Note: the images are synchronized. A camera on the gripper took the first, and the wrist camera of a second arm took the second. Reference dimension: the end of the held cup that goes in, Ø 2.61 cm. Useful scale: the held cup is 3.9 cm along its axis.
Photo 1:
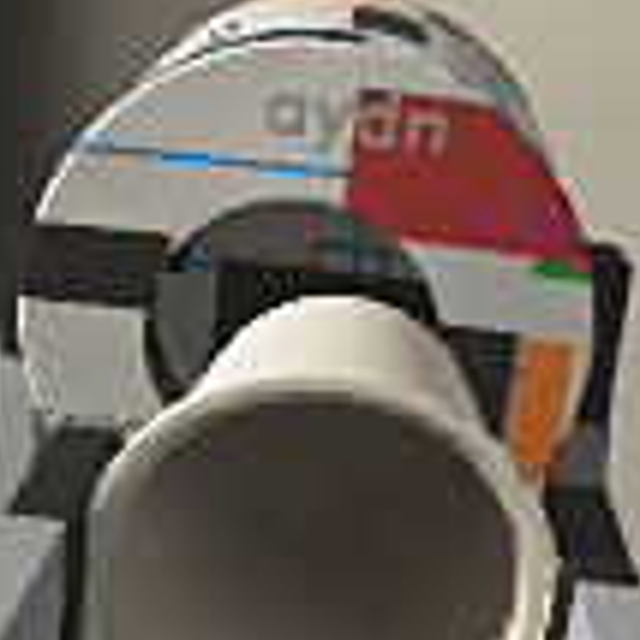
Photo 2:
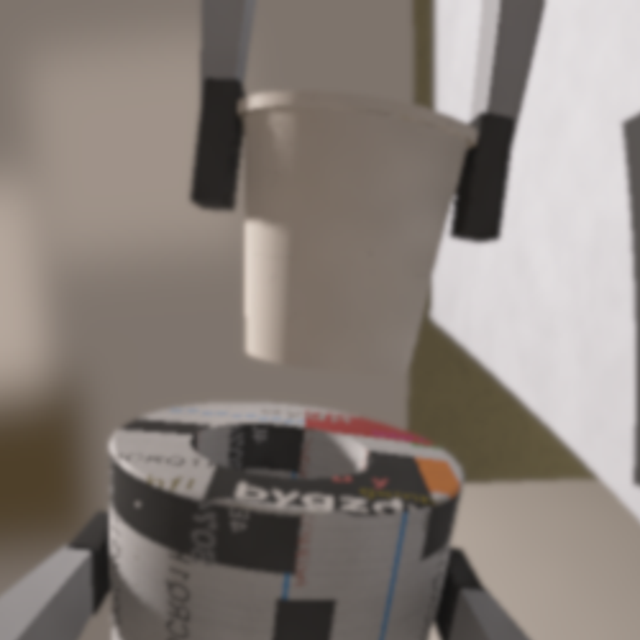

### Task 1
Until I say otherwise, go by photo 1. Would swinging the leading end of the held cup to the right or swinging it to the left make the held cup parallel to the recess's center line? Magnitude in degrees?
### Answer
0°
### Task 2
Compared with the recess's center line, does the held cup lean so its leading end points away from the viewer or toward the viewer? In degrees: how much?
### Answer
0°
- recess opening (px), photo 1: (291, 341)
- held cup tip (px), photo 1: (336, 424)
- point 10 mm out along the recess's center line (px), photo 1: (284, 372)
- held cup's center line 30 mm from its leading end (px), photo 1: (321, 555)
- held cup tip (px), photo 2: (327, 357)
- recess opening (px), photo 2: (281, 446)
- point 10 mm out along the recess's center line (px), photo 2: (287, 390)
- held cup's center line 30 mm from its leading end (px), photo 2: (350, 175)
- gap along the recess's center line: 16.8 mm
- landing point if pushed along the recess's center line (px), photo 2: (315, 454)
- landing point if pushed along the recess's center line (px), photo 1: (343, 369)
